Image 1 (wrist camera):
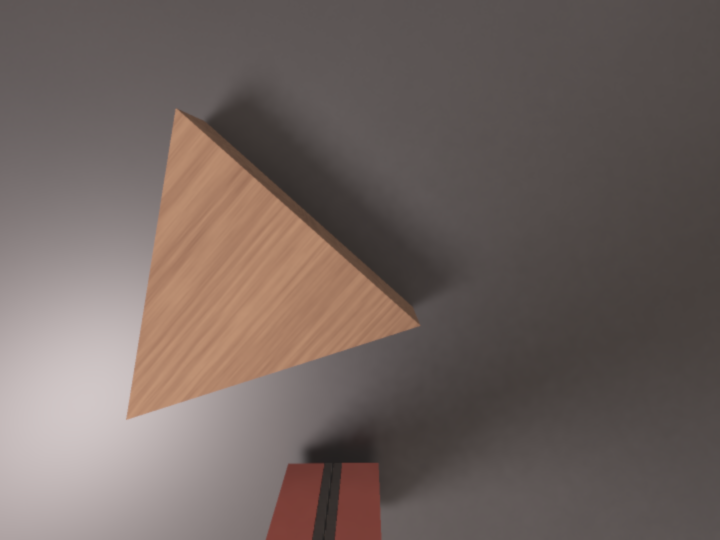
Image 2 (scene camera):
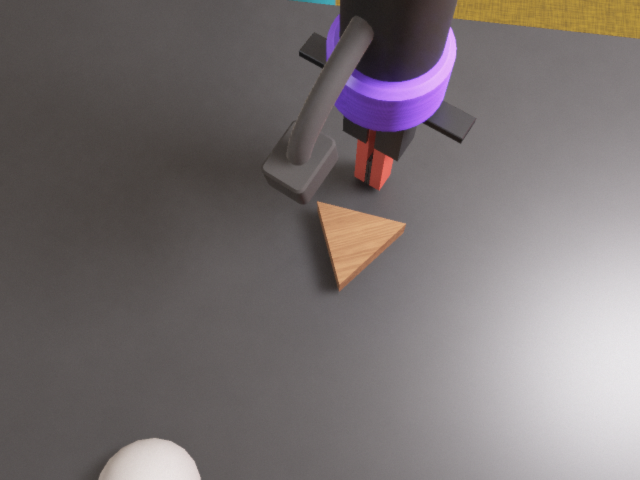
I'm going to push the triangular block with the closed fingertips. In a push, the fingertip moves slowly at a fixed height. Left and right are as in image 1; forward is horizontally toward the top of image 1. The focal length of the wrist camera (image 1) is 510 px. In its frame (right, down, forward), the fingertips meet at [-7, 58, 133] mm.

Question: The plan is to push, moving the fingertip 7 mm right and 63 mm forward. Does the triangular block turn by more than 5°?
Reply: Yes.

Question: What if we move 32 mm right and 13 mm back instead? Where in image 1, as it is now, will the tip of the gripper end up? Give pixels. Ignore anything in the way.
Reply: [457, 538]
